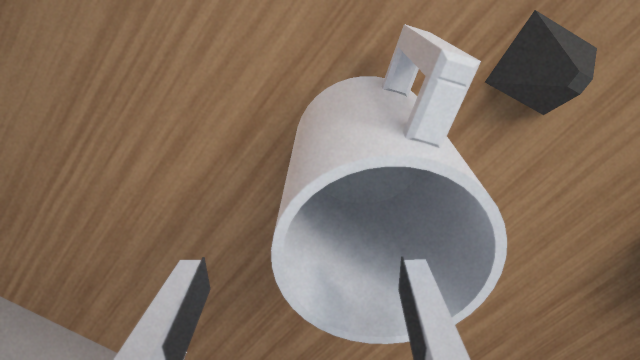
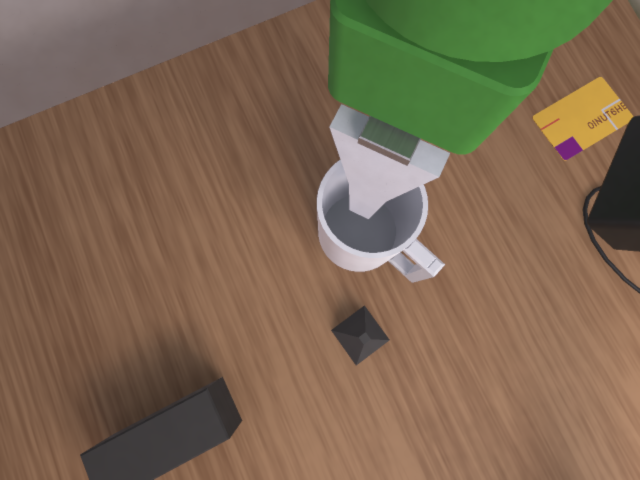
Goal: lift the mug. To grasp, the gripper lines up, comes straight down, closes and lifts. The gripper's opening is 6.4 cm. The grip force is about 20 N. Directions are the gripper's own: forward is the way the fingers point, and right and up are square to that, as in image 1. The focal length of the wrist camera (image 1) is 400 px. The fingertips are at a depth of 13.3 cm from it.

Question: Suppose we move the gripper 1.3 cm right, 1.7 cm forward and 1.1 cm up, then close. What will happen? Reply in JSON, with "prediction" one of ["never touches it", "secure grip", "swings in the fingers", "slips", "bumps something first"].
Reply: {"prediction": "secure grip"}

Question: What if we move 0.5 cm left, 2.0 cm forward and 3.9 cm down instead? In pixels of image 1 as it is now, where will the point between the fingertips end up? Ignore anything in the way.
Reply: (298, 314)

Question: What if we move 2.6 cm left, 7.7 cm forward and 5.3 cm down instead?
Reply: (268, 257)
